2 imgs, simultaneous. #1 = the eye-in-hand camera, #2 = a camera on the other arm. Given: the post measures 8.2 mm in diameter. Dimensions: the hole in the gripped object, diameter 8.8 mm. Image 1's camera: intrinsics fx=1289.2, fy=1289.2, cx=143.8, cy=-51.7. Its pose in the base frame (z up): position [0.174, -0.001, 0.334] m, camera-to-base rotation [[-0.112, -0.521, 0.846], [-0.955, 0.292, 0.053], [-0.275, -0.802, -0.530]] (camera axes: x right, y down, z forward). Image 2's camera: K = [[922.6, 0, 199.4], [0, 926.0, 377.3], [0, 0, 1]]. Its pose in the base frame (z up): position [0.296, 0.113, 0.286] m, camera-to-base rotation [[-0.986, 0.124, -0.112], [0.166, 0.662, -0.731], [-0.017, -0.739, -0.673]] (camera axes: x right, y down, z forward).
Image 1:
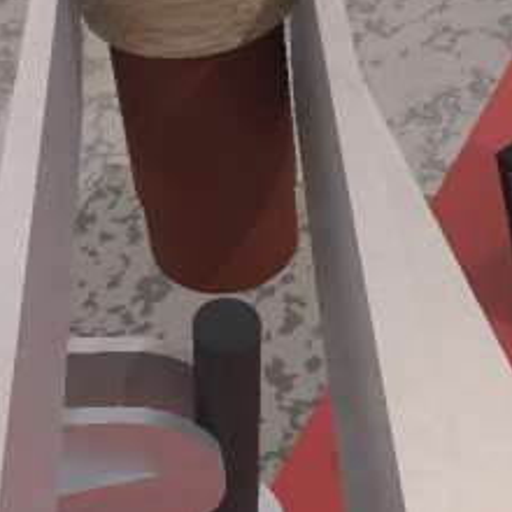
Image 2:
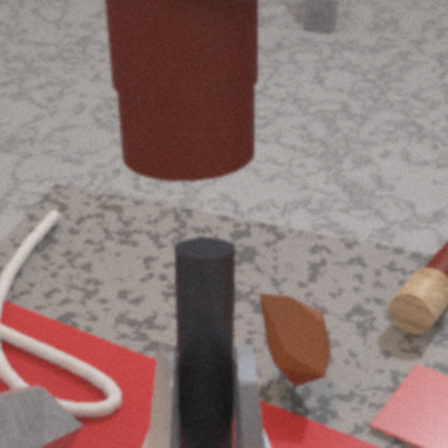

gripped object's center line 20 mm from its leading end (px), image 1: (205, 103)
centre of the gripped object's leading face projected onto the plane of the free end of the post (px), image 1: (225, 311)
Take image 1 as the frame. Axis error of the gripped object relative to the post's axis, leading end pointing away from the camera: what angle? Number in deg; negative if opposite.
-1
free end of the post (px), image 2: (204, 248)
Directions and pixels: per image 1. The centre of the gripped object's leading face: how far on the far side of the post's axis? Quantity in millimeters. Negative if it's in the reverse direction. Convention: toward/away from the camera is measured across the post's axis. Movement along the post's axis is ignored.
2.0
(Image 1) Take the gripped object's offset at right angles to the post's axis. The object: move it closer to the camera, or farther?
Closer
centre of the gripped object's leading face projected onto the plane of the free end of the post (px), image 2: (190, 248)
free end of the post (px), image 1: (226, 324)
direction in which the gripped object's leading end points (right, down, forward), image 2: [0.04, 0.83, 0.56]
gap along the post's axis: 12.4 mm
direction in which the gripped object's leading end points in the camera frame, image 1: [0.13, 0.83, 0.54]
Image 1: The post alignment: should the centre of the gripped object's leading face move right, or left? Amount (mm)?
0.2 mm right
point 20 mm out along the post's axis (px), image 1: (225, 204)
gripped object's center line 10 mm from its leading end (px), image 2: (185, 78)
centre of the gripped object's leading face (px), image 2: (188, 156)
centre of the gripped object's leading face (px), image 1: (224, 238)
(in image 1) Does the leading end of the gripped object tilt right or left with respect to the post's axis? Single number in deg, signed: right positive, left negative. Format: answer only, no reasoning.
5
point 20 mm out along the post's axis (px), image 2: (203, 96)
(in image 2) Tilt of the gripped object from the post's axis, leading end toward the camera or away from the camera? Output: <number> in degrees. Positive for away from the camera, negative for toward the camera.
5
